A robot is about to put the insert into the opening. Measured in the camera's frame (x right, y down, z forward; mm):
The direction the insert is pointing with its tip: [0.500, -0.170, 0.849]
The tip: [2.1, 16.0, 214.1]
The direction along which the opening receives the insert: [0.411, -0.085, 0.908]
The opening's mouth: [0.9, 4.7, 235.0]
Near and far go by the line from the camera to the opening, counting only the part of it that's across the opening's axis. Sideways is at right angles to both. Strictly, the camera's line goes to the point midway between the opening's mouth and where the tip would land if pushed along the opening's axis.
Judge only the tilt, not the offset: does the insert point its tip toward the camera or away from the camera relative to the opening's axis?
Toward

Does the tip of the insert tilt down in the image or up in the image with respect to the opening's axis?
Up

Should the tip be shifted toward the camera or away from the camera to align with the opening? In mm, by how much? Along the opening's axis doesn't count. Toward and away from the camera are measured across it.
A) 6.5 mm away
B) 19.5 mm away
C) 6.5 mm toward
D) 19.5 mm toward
A

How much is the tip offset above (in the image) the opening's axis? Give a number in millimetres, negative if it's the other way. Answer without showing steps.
-12.2
